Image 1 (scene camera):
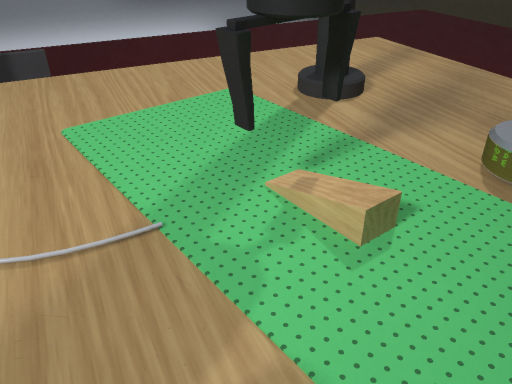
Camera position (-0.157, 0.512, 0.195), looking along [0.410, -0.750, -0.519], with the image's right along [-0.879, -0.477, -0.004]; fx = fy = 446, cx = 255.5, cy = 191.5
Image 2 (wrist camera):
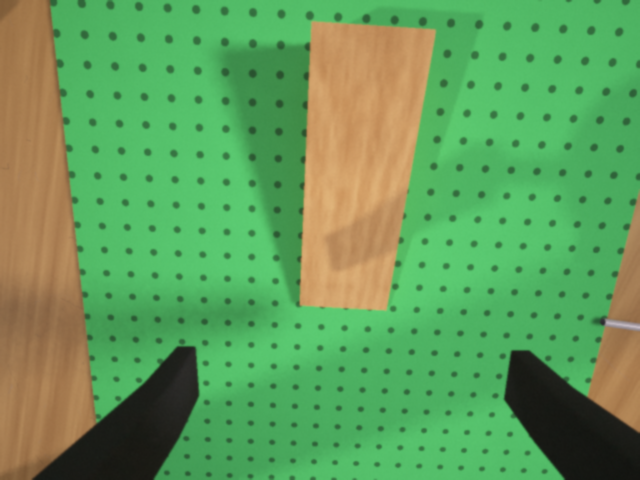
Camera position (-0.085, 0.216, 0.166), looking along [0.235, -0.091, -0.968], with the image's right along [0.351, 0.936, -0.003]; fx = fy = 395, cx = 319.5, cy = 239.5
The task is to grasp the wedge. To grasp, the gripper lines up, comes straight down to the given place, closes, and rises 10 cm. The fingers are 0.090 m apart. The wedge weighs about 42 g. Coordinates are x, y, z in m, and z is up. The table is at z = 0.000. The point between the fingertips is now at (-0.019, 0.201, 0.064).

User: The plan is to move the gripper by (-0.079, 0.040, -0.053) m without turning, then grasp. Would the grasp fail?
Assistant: No.
